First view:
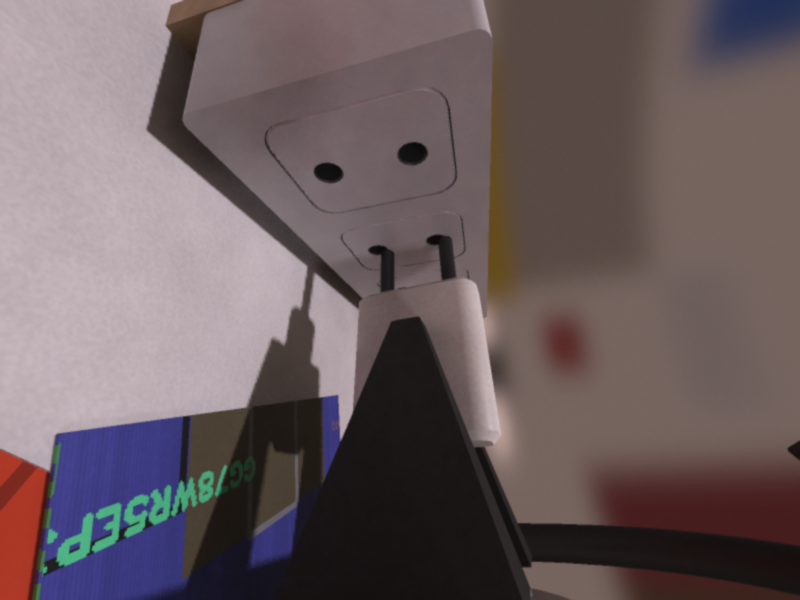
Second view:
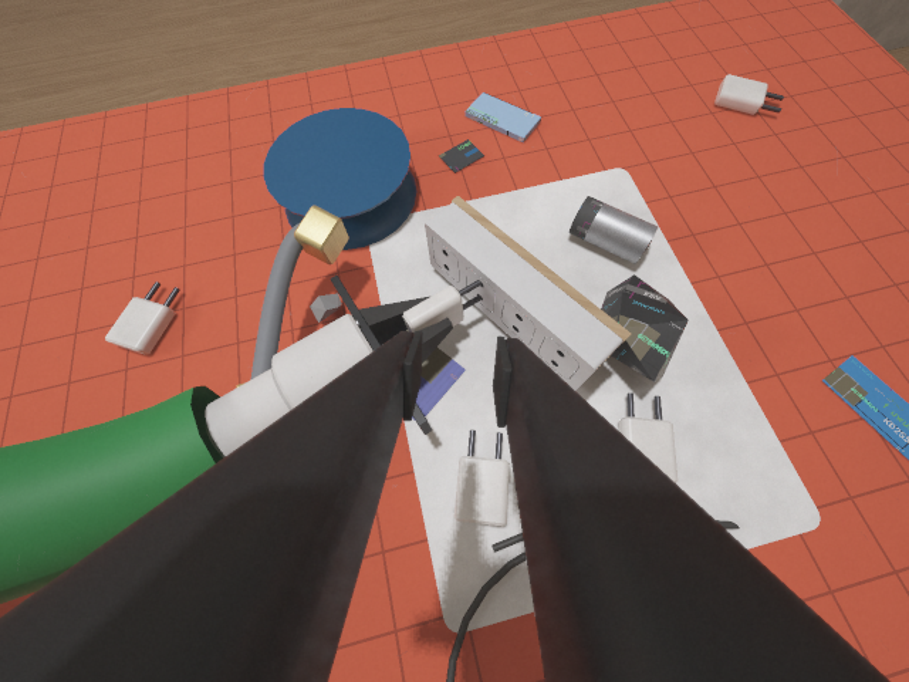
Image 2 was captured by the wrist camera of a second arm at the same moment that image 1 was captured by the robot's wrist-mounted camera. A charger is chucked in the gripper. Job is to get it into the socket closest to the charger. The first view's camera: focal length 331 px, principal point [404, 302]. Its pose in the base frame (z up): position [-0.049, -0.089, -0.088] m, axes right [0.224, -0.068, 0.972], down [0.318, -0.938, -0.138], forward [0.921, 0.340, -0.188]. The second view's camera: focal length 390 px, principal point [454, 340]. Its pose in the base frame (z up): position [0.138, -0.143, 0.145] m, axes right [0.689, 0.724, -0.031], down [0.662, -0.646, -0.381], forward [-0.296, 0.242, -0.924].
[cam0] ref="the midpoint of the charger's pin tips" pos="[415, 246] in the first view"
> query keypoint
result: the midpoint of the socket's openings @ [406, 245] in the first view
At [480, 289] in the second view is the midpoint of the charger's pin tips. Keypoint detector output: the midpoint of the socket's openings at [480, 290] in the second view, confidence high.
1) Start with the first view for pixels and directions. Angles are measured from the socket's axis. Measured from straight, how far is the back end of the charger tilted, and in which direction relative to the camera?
10.5°, toward the camera

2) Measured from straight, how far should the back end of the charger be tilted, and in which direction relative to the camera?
10.5°, away from the camera

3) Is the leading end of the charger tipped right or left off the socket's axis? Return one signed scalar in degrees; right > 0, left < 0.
2.1

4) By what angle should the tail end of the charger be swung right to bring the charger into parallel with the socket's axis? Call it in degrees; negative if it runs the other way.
2.1

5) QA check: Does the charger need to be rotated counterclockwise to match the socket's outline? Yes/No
No

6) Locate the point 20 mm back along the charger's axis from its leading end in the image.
[418, 300]

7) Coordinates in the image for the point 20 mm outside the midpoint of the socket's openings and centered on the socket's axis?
[411, 304]

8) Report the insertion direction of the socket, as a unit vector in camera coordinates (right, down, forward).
[-0.07, -0.94, 0.34]

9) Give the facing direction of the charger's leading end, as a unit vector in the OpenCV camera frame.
[-0.02, -0.86, 0.50]

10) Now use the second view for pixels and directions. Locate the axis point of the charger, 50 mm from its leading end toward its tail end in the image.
[421, 324]

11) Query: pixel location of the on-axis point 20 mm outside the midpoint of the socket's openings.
[460, 307]

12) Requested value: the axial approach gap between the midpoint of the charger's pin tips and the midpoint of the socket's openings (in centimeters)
0.06 cm

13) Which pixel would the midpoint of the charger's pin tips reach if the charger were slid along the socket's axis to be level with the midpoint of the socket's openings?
[480, 289]

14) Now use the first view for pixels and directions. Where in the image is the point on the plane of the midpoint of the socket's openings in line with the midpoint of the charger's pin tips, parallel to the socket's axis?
[415, 244]

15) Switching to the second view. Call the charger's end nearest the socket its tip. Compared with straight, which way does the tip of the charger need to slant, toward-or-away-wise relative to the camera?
Away from the camera

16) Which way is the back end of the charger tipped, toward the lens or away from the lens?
Away from the lens
